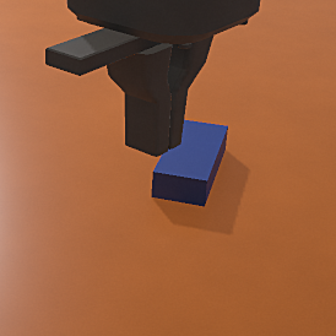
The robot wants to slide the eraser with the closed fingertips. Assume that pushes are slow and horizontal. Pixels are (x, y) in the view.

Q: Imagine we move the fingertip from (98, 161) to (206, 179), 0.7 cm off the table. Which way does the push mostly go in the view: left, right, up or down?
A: right

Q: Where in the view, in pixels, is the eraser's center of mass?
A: (191, 159)

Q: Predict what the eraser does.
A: It slides, and turns counterclockwise by about 45° (seen from above).
